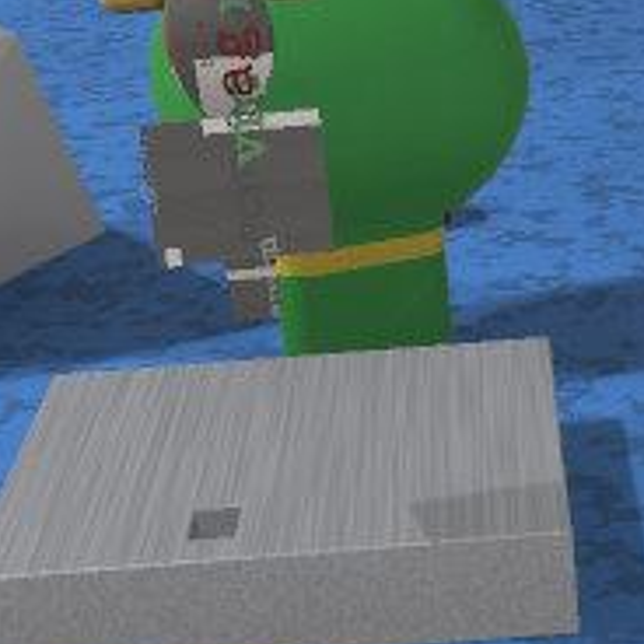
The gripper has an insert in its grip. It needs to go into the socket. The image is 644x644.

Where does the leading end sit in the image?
(258, 315)
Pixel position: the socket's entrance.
(214, 521)
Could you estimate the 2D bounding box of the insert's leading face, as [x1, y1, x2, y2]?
[234, 309, 280, 320]
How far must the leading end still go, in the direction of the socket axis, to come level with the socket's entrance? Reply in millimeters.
25.4 mm
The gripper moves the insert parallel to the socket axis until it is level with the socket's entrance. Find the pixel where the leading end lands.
(290, 542)
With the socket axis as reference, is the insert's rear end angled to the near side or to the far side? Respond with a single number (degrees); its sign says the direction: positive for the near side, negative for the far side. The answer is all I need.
-13
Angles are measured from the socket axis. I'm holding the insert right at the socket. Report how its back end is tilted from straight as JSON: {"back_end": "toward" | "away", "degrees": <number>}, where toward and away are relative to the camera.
{"back_end": "away", "degrees": 13}
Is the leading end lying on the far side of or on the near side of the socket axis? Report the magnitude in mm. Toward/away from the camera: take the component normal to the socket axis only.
Near side, 8.6 mm
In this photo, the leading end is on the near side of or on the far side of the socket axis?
Near side
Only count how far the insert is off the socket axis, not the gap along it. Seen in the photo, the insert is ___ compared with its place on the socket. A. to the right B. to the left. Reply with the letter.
A
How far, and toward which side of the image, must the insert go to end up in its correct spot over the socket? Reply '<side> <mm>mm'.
left 7.8mm
